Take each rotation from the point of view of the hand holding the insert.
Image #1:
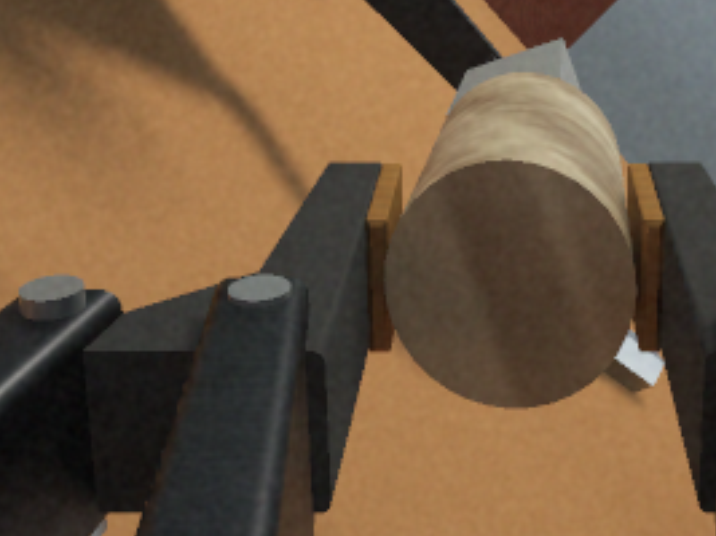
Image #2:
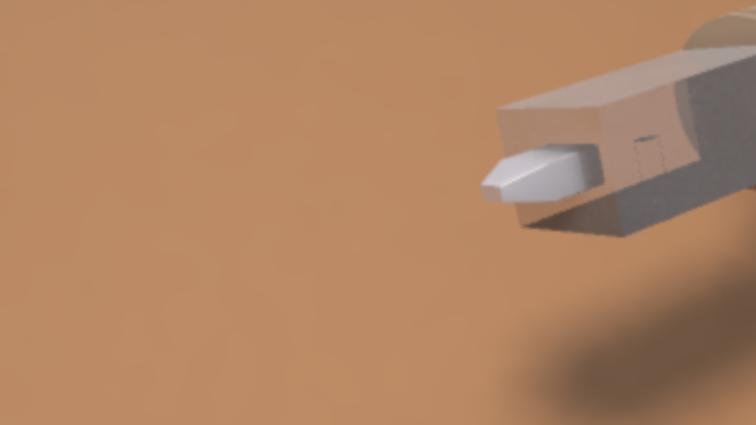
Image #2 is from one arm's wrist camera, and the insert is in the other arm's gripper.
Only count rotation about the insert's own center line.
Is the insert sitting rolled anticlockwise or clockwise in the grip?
anticlockwise

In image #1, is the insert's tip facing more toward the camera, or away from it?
away
